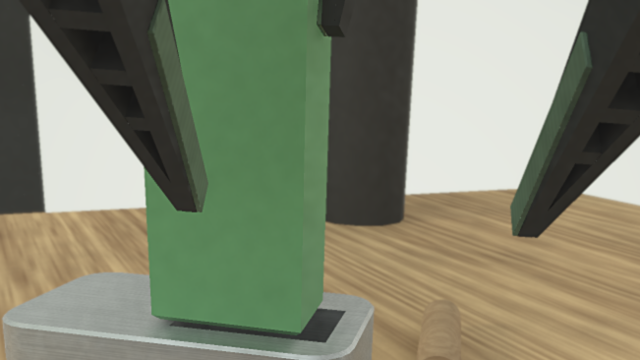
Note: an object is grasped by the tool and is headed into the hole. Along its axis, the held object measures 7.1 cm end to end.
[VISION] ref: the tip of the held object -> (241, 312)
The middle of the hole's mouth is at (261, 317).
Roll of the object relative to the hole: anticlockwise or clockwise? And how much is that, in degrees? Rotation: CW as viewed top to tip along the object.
0 deg
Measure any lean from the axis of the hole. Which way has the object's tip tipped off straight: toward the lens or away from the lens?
Away from the lens, by 3°.
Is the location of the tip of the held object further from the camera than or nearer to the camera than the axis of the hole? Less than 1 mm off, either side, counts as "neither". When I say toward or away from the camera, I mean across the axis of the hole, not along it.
further
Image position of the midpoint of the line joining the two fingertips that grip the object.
(237, 28)
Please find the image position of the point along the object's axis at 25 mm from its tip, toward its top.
(239, 195)
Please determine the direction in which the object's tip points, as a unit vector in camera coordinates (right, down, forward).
[-0.05, 0.95, 0.31]
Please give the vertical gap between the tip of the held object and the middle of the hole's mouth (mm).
1 mm
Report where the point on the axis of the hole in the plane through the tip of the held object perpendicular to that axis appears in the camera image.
(261, 314)
